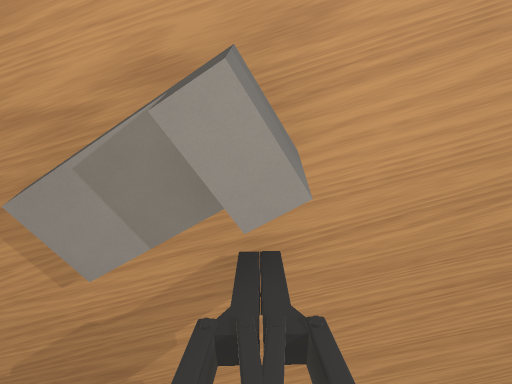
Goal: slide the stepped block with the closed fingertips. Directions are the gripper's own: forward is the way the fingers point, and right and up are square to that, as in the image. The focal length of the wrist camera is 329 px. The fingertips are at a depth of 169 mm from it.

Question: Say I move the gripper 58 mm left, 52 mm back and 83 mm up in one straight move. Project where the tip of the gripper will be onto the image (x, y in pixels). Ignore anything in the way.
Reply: [30, 157]

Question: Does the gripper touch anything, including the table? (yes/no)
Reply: no

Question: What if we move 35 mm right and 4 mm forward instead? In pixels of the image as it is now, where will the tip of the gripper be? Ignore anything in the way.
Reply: [326, 258]

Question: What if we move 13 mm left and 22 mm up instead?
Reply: [232, 230]

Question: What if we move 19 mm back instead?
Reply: [260, 293]

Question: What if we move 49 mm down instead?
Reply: [261, 329]

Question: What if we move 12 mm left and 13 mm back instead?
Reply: [235, 284]

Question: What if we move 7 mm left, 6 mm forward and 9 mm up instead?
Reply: [245, 243]

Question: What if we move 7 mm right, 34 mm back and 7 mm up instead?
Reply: [277, 308]
